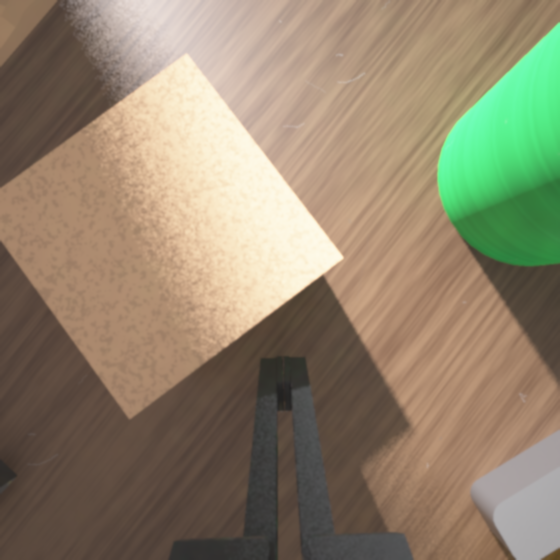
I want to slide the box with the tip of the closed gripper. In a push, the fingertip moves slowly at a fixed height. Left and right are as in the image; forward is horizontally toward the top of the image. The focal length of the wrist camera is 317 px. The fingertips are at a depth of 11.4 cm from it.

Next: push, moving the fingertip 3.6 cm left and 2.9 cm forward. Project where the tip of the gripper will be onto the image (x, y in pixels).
(185, 288)

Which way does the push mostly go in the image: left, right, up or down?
left

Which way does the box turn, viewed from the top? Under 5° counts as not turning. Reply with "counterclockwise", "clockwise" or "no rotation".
clockwise

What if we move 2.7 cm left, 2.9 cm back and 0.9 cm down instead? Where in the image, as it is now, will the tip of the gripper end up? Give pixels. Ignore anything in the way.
(214, 440)

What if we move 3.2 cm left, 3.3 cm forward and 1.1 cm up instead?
(186, 275)

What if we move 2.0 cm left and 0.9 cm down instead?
(232, 363)
